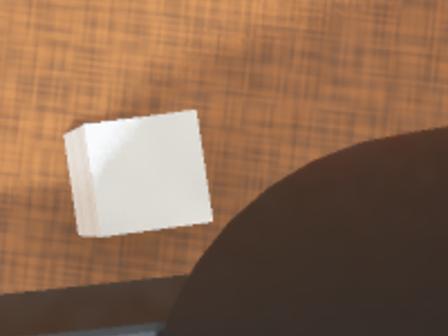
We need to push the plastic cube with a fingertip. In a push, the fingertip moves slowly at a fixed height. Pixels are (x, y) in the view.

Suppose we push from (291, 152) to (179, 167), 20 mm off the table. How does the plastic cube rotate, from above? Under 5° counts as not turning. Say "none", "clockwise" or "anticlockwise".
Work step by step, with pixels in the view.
In the view, it goes mostly left.
The center of mass is at (134, 175). Projected to the push's height, it's at (143, 174).
The push's line passes through the center of mass.
Pushing left, through the center of mass, slides it with almost no turn.
Answer: none
